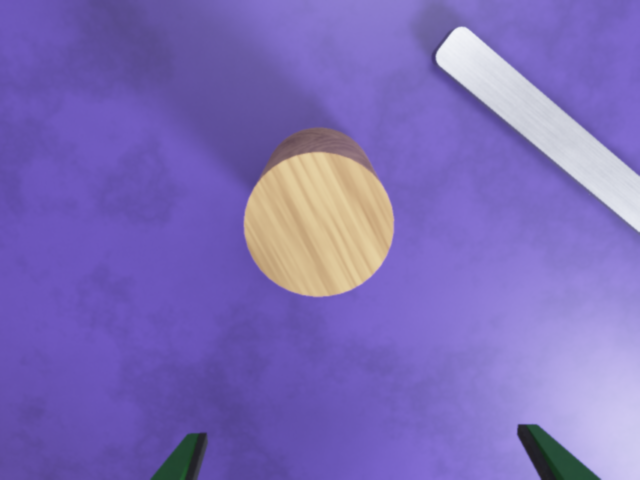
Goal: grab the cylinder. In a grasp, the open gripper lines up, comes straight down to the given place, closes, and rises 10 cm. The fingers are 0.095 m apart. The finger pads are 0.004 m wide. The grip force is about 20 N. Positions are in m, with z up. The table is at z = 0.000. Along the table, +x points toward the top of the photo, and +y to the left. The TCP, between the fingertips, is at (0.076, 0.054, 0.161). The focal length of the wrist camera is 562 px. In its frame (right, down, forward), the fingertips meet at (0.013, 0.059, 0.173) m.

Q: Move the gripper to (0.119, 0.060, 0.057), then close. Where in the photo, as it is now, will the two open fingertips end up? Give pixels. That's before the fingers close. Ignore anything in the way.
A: (231, 213) and (437, 207)

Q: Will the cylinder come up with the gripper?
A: Yes
